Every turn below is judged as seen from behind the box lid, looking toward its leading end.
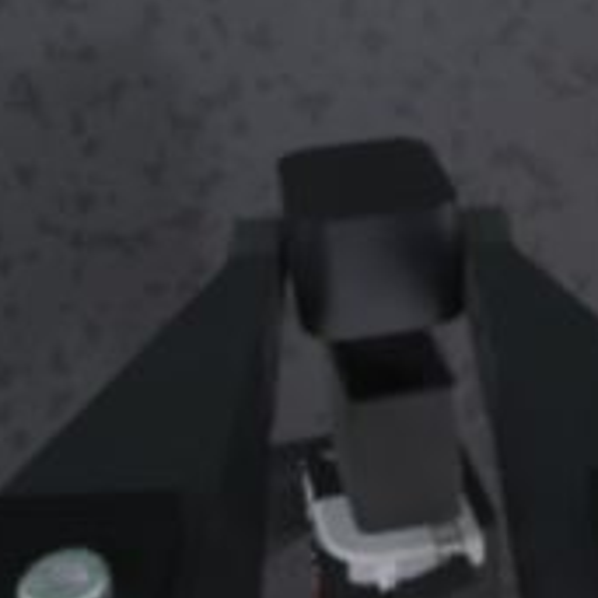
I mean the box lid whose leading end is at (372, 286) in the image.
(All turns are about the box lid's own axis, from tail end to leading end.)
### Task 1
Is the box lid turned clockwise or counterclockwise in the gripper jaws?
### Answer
counterclockwise
